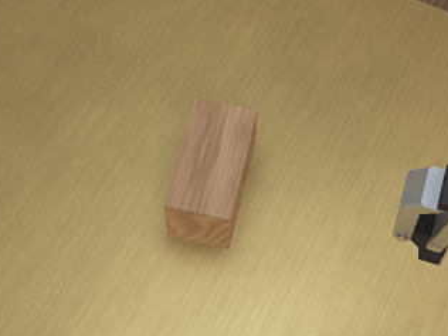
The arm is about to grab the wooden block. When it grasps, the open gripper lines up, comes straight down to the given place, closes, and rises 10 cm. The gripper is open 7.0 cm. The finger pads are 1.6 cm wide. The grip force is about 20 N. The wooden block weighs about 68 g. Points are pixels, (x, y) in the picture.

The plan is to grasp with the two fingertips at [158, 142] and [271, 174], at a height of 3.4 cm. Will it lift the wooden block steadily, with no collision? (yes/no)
yes
